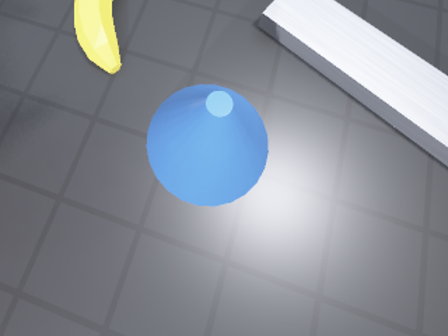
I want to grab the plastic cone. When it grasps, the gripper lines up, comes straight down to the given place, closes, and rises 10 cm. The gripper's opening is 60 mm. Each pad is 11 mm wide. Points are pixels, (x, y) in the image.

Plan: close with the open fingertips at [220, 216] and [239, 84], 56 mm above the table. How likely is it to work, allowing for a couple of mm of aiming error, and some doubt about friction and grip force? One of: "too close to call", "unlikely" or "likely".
too close to call
